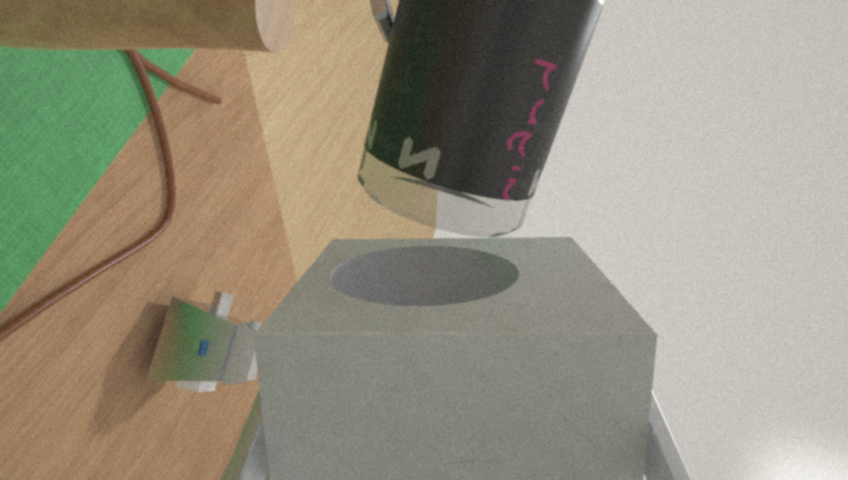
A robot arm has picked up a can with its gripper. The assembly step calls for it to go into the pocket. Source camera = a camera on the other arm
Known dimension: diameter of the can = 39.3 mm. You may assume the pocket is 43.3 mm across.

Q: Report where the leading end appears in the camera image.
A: (438, 204)

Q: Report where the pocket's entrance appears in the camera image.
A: (424, 271)

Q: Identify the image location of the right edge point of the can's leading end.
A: (510, 223)

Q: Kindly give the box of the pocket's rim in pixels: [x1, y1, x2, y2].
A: [330, 246, 519, 305]

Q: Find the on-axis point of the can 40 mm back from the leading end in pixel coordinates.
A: (493, 23)

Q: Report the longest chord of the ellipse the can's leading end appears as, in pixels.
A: 154 px

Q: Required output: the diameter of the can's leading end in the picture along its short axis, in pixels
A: 42 px

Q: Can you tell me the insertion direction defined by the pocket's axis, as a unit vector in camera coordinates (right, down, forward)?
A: [0.02, 0.97, 0.26]

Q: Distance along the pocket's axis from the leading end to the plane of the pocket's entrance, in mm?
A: 15.0 mm

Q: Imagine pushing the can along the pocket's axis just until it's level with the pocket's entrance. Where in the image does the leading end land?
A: (439, 266)

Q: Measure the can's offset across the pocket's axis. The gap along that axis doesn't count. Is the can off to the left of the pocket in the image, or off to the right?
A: It's off to the right.

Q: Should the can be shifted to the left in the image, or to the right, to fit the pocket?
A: It should be shifted to the left.

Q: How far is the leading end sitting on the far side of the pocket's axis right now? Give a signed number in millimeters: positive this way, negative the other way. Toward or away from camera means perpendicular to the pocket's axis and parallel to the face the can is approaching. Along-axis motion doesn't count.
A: 3.2

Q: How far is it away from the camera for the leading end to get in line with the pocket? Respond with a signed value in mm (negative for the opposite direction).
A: -3.2

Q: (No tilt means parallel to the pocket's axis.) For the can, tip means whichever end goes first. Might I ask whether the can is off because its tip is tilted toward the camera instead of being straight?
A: No

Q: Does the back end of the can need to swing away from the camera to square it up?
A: Yes

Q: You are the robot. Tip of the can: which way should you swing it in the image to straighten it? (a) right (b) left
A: a

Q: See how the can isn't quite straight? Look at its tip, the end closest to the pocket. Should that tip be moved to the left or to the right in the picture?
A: Right

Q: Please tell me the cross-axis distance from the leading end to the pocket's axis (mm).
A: 4.8 mm
